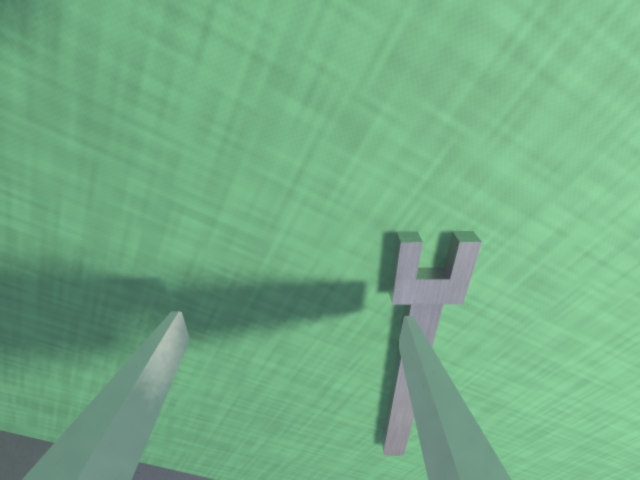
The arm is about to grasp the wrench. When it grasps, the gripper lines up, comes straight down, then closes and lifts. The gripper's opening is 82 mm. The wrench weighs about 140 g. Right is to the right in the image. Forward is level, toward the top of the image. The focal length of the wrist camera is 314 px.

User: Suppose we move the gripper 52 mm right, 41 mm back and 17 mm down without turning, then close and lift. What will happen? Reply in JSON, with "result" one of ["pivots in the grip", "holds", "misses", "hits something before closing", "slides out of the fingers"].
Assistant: {"result": "holds"}
